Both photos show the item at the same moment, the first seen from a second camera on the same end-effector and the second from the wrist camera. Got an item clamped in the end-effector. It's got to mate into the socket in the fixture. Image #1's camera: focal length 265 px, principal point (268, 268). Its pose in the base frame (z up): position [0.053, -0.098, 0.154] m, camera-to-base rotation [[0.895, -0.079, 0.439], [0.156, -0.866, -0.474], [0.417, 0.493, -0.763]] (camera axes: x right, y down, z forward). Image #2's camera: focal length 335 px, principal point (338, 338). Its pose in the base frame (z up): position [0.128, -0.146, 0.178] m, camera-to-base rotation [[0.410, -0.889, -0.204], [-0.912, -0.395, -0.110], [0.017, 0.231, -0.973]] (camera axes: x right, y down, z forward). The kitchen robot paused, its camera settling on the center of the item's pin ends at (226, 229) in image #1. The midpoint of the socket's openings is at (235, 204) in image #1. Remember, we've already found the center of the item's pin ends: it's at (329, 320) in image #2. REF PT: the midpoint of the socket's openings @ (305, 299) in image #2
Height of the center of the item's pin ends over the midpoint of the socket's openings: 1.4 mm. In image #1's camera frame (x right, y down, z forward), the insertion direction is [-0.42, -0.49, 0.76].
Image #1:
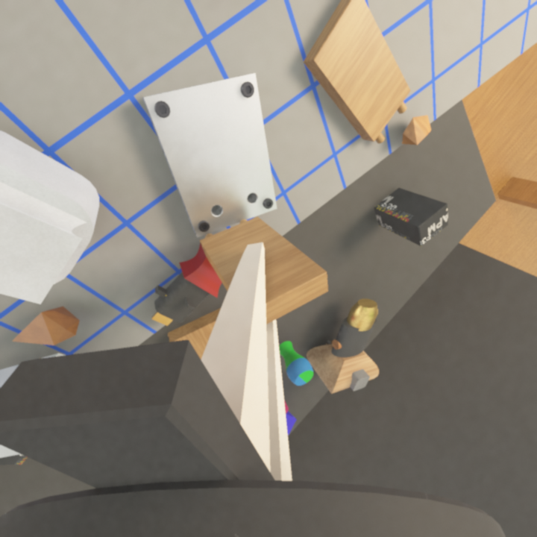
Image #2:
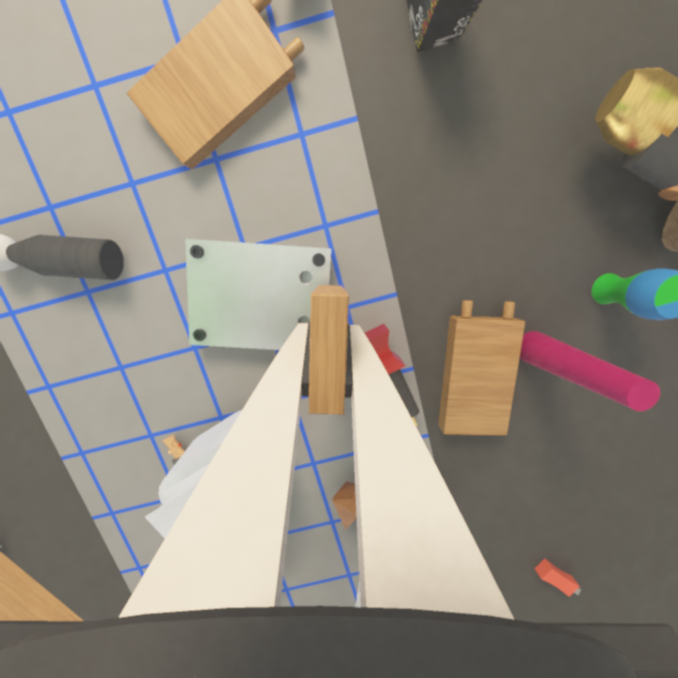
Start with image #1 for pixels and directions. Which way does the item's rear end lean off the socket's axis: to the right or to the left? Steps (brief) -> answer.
Leading end at (226, 229)
50 mm back along its center line: (264, 272)
If it were straight, that would be at (260, 273)
The difference has a component of 3.9 px to the right
At about 2.16 px/mm, that's 3.9 / 2.16 = 1.8 mm
Its rear end leans asin(1.8 / 50) = 2° that way, so its leading end points to the left
Final answer: Right
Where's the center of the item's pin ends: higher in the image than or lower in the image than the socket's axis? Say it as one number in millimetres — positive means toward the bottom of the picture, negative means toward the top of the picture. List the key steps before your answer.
Leading end at (226, 229), socket at (235, 204)
Gap along the axis ≈ 1.4 mm
Pushed straight in, it lands at (225, 229)
Its miss has a component of 22.8 px toward the bottom of the picture
Scale that way ≈ 1.65 px/mm
Offset = 22.8 / 1.65 = 13.8 mm
Final answer: 13.8
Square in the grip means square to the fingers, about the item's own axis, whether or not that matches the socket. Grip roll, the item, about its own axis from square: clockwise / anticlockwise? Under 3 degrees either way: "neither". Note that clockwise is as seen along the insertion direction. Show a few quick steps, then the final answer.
Across its leading end, its midline runs from (205, 238) to (247, 221)
Square in the fingers, that would run from (205, 238) to (247, 221)
So it's rolled about 0°
Final answer: neither
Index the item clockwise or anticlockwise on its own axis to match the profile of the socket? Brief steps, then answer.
Across its leading end, its midline runs from (205, 238) to (247, 221)
Matched to the socket, that would run from (204, 238) to (247, 221)
So it's rolled about 2° anticlockwise
Final answer: Clockwise
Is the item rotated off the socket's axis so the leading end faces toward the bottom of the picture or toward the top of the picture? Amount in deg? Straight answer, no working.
0 degrees
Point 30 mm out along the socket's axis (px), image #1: (255, 223)
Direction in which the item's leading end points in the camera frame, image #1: [-0.45, -0.48, 0.75]
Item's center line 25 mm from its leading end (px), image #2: (328, 328)
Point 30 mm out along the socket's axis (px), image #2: (299, 308)
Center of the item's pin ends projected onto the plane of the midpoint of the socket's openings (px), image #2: (329, 319)
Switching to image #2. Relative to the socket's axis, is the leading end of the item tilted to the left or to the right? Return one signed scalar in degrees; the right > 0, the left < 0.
0
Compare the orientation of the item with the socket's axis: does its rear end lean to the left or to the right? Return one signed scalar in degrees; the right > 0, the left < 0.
0
